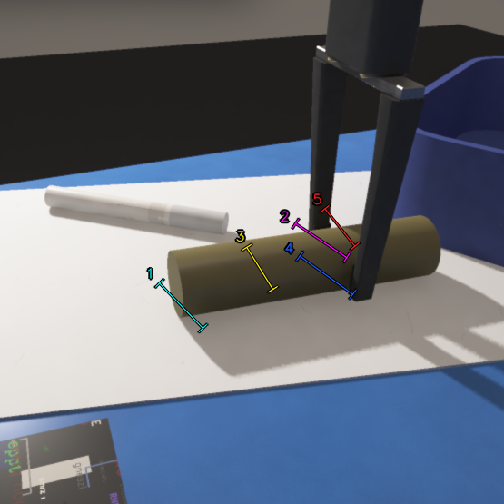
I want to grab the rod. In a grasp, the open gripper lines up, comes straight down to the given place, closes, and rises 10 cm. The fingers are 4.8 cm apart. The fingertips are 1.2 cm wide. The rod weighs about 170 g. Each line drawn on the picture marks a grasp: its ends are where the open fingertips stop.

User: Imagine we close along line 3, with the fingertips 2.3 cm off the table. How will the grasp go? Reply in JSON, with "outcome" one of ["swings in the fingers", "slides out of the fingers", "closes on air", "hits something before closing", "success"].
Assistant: {"outcome": "success"}
